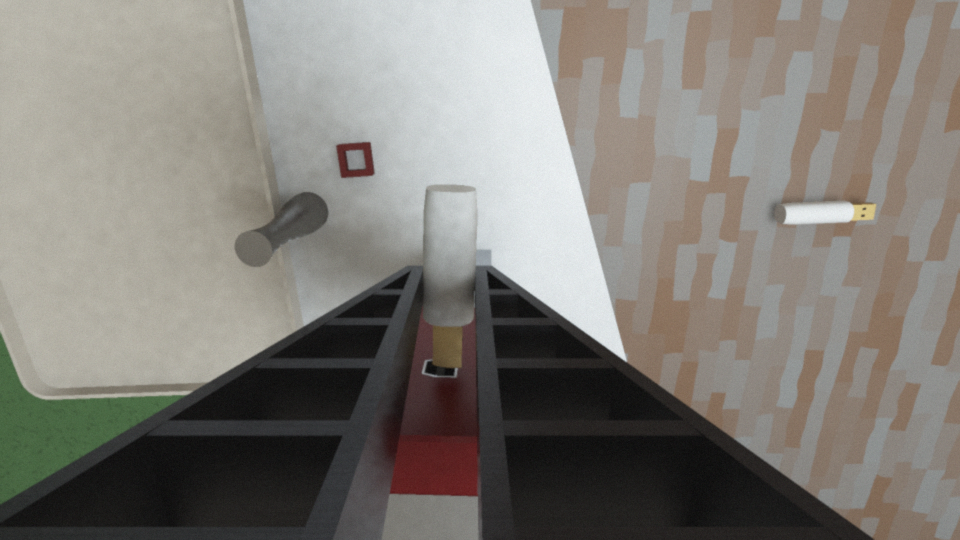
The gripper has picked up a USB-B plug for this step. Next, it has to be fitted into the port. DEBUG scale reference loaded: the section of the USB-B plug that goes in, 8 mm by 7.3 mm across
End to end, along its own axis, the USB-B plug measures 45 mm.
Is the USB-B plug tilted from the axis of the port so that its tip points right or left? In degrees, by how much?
2 degrees left

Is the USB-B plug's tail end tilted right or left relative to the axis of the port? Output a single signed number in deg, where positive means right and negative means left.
+2
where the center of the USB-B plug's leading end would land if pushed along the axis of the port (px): [447, 372]
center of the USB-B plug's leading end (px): [447, 360]

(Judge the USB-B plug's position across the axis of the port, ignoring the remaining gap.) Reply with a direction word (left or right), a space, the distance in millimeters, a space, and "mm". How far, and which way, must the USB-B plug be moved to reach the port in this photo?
left 1.9 mm

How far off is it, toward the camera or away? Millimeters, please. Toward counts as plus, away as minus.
+2.8 mm

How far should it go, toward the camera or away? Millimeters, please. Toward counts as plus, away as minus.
-2.8 mm
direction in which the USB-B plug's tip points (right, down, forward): [-0.03, 0.94, 0.33]
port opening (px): [440, 367]
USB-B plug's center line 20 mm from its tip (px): [449, 288]
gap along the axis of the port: 3.7 mm
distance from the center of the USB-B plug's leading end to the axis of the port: 3.4 mm
